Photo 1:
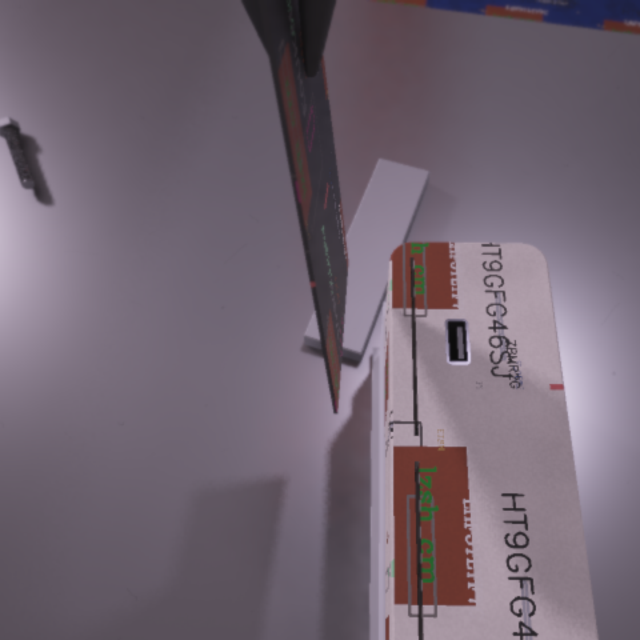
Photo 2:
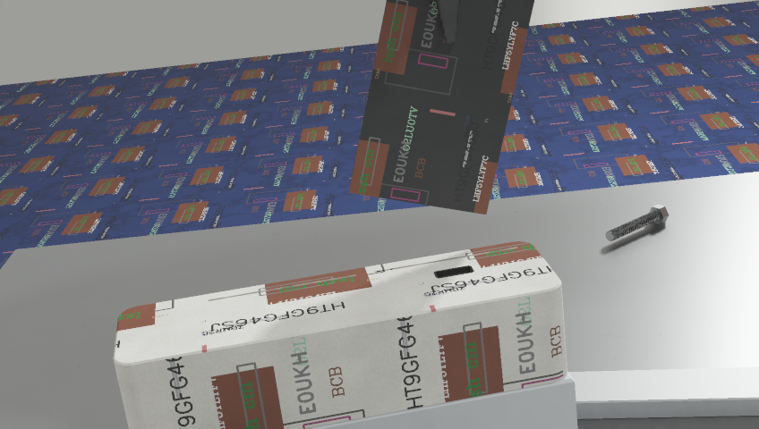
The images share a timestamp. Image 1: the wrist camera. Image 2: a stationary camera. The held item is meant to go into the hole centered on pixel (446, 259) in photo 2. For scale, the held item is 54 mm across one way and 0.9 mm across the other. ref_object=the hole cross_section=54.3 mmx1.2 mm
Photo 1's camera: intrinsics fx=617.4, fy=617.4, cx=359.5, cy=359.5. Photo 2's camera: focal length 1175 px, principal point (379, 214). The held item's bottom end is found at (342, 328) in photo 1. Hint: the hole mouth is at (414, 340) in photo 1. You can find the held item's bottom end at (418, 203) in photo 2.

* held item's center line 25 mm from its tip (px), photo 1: (330, 244)
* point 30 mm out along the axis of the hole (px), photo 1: (424, 281)
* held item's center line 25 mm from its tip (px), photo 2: (431, 139)
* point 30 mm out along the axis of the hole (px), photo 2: (438, 183)
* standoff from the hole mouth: 16 mm
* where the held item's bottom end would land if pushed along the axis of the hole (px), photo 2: (422, 243)
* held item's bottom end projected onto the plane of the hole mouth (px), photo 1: (343, 357)
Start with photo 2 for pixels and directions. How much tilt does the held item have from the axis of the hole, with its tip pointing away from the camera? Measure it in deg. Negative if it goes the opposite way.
-9
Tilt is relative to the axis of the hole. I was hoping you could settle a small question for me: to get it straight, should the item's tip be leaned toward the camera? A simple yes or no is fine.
No
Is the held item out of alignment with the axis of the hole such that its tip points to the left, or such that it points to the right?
left
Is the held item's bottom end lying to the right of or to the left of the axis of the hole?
left
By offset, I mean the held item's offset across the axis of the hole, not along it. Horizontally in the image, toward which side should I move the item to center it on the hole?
The right.
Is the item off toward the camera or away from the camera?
away from the camera
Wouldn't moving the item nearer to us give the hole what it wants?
Yes
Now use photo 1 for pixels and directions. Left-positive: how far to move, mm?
-19 mm
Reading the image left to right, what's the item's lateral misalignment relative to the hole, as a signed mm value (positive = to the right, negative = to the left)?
-19 mm
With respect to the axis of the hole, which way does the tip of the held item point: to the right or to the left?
right
